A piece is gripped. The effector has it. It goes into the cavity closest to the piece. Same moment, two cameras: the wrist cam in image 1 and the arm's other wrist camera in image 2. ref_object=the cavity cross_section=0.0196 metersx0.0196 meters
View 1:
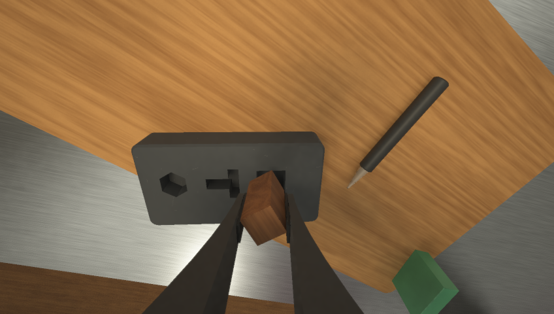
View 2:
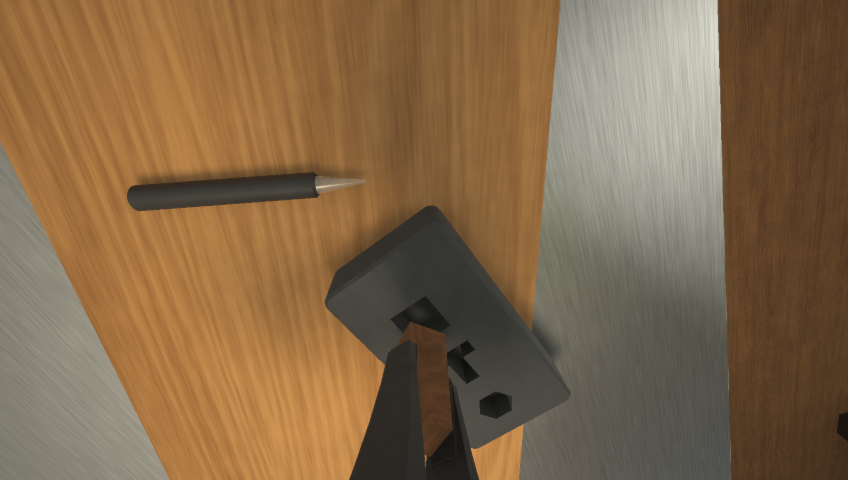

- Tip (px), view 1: (266, 185)
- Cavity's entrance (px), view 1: (271, 183)
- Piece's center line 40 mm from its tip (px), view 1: (264, 221)
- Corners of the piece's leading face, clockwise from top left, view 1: (249, 181), (271, 169), (284, 190), (262, 201)
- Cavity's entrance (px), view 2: (420, 322)
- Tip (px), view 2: (419, 340)
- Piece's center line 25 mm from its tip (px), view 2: (419, 388)
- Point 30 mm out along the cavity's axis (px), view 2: (424, 369)
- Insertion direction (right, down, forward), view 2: [-0.06, -0.39, 0.92]
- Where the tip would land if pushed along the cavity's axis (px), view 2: (419, 329)
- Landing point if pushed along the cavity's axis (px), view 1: (266, 179)
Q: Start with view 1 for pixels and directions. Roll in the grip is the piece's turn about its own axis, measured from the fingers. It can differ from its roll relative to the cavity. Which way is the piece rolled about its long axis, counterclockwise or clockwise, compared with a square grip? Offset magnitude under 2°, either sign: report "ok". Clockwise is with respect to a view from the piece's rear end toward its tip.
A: Counterclockwise
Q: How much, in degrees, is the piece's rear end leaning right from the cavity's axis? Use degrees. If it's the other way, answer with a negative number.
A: -2
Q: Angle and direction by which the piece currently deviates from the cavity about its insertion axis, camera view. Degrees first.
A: 29° counterclockwise
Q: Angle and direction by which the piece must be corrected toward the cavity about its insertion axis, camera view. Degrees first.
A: 29° clockwise
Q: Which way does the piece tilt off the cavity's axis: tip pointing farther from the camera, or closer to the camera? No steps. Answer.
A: Farther
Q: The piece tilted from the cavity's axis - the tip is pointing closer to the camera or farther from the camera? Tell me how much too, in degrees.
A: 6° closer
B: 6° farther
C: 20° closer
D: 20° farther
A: B
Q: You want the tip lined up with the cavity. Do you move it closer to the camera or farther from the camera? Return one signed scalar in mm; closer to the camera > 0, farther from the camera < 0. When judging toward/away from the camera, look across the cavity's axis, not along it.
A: -3.0
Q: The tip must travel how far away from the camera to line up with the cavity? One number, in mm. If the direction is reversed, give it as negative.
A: 3.0
